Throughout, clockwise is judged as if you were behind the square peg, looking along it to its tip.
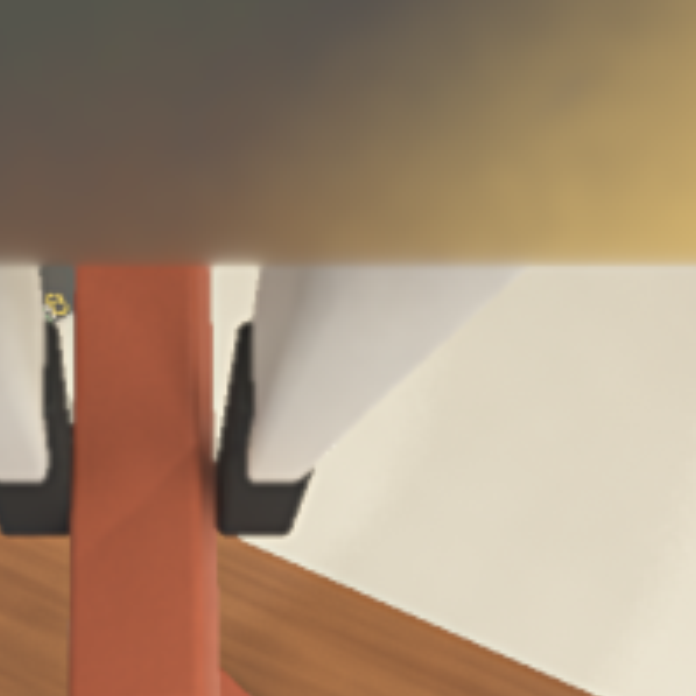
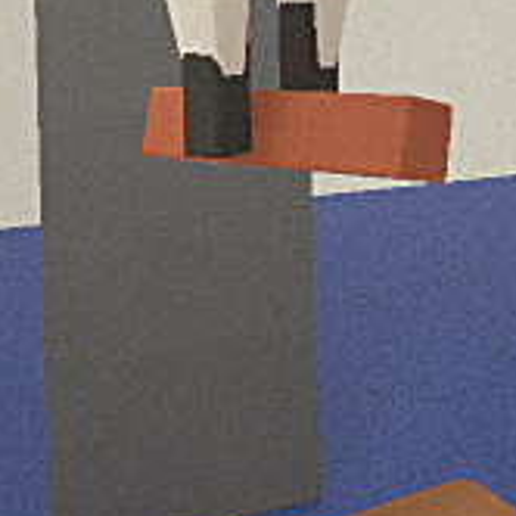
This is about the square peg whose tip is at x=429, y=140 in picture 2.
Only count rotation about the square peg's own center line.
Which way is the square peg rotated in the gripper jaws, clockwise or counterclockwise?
counterclockwise
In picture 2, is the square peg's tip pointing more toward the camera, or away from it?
toward
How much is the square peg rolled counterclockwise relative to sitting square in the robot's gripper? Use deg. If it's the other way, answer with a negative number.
12
